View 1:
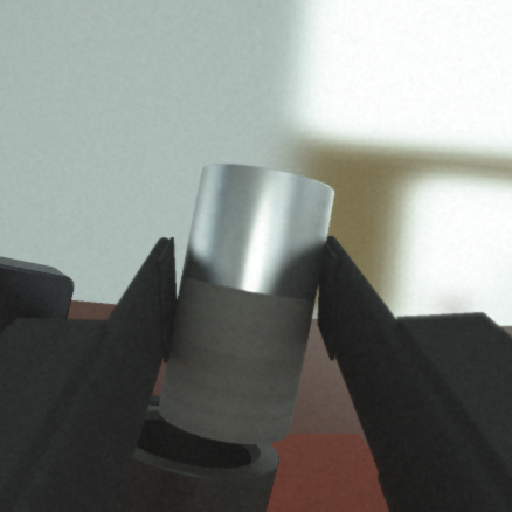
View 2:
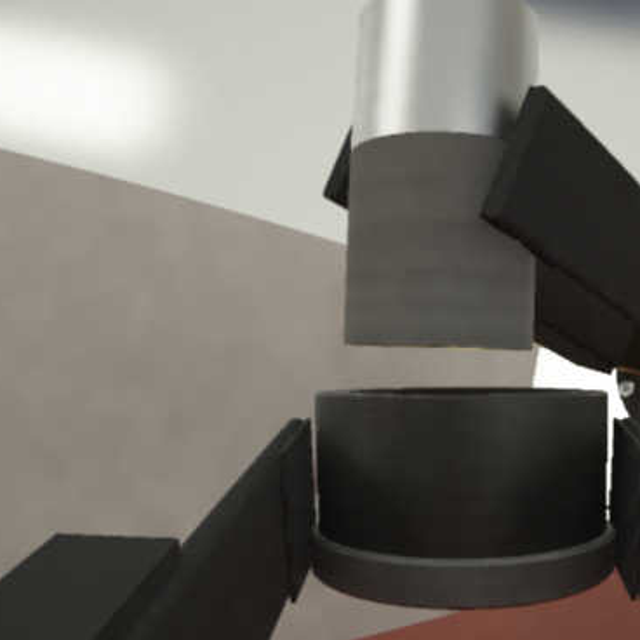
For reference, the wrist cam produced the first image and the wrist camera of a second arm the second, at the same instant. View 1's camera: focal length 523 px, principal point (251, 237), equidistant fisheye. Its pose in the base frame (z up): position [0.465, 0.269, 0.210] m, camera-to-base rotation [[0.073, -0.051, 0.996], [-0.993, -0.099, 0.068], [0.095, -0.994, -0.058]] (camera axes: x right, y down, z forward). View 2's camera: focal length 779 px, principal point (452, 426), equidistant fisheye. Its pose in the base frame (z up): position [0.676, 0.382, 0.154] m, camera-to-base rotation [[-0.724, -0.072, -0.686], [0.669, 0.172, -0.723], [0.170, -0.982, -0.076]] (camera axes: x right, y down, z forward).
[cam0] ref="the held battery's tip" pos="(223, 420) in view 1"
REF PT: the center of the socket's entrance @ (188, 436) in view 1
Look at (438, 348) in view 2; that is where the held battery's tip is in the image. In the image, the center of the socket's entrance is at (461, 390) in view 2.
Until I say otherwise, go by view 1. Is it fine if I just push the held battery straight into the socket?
No. Tilt the held battery's tail end 2.4° right, pivoting on its tip. Move the held battery 0.79 cm left and 0.25 cm farther from the camera. Then push it straight in.
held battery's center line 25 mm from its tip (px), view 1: (241, 324)
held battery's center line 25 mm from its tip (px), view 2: (442, 206)
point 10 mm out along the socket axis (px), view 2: (461, 330)
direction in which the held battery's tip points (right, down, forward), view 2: [-0.03, 0.99, 0.10]
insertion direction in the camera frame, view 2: [0.01, 1.00, 0.08]
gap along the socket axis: 0.72 cm
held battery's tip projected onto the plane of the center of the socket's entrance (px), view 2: (438, 389)
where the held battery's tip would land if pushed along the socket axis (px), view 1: (217, 446)
